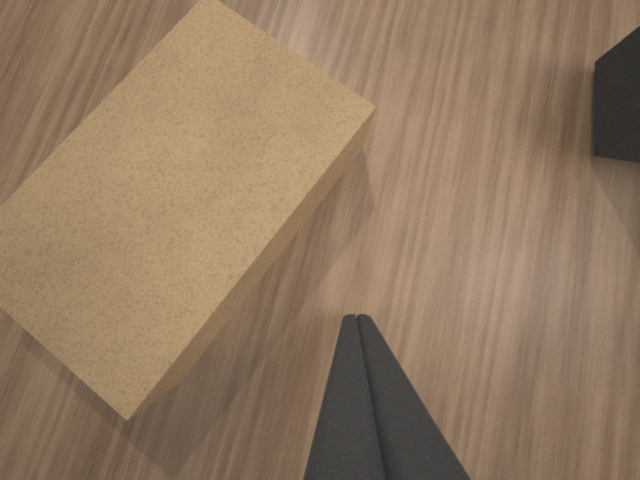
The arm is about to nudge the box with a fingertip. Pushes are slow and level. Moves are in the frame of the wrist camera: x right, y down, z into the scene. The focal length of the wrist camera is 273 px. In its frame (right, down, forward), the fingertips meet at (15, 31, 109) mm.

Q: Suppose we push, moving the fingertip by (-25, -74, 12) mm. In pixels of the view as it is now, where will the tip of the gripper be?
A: (296, 143)

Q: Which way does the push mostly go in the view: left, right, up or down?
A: up

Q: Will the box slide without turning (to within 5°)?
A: No
